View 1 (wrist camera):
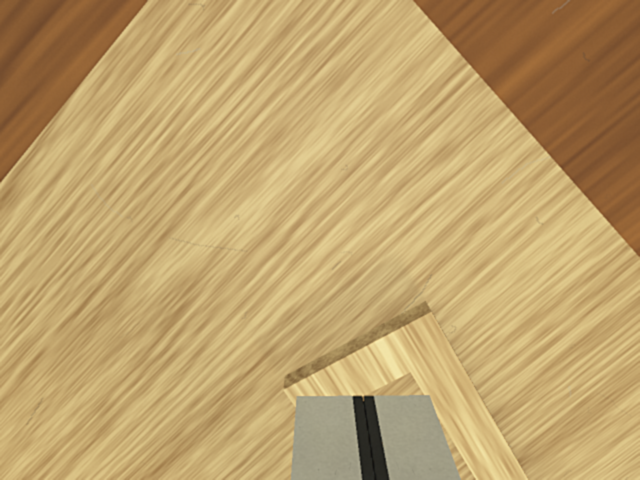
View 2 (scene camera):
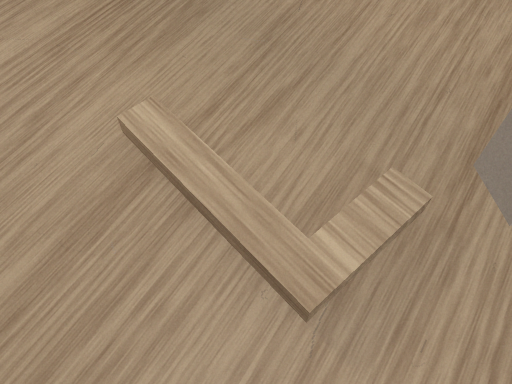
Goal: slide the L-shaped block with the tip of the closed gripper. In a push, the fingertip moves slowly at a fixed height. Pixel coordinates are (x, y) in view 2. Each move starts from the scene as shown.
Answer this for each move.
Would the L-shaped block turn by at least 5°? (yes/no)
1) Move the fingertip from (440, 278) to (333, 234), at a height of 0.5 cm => no
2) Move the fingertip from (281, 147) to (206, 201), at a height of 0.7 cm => yes
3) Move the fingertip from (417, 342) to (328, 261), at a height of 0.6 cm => no
